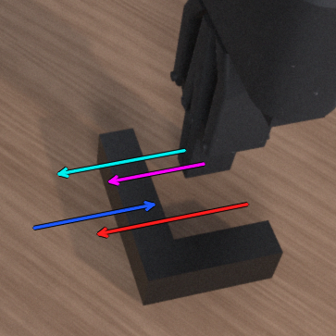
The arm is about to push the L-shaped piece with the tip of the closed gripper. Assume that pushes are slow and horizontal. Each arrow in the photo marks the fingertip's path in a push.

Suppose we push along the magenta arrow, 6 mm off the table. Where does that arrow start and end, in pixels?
From (203, 163) to (110, 181)

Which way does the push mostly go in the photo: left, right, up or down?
left

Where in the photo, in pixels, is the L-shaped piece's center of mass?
(167, 229)

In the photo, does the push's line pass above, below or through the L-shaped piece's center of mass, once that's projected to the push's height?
Above it

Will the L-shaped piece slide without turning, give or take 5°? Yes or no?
No
